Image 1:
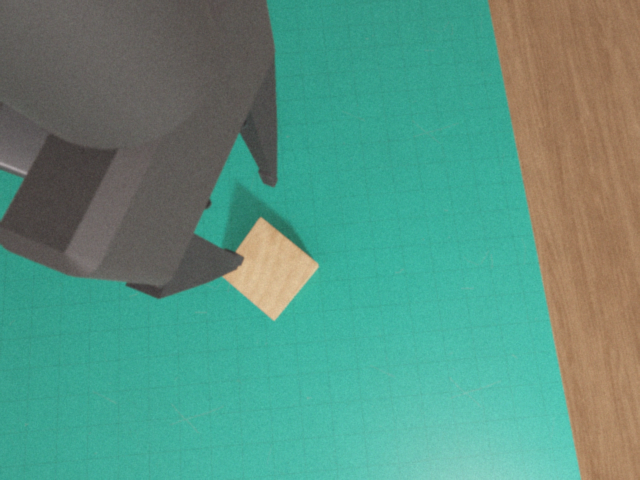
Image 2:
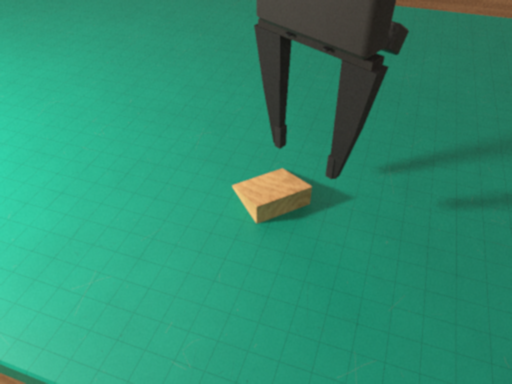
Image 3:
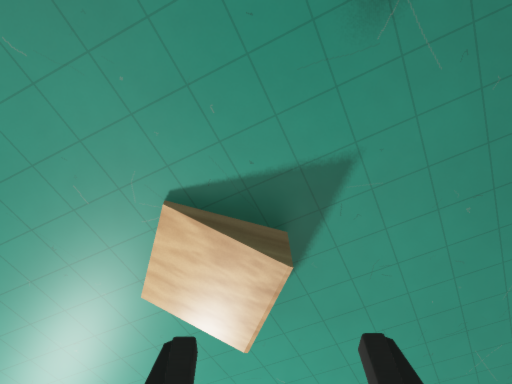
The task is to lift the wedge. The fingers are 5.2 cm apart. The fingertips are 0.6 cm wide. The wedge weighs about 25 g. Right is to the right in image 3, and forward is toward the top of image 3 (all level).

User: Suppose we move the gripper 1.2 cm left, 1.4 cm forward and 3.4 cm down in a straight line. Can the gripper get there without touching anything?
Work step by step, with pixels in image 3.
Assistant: Path of the gripper's tip: [278, 342] to [241, 241]
Height above the table: 5.2 cm to 1.8 cm
Nothing is in the way.
Answer: Yes.
